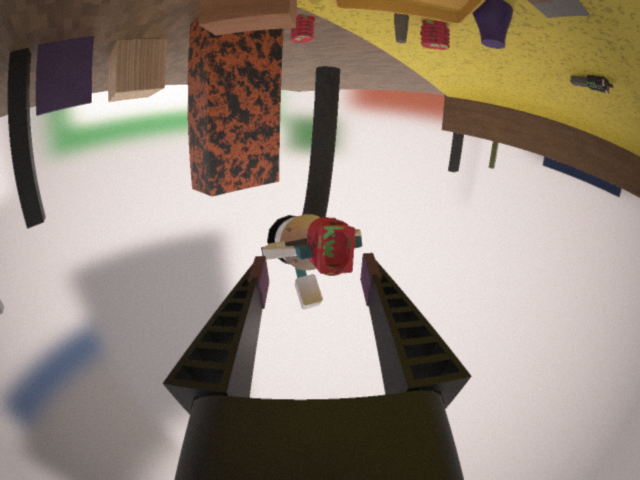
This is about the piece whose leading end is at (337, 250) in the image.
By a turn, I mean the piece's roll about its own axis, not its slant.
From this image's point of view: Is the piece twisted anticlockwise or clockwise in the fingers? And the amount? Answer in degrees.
clockwise, 11 deg

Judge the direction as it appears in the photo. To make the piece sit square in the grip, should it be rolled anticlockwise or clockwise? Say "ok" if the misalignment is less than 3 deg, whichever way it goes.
anticlockwise

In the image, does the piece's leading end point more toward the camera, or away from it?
toward
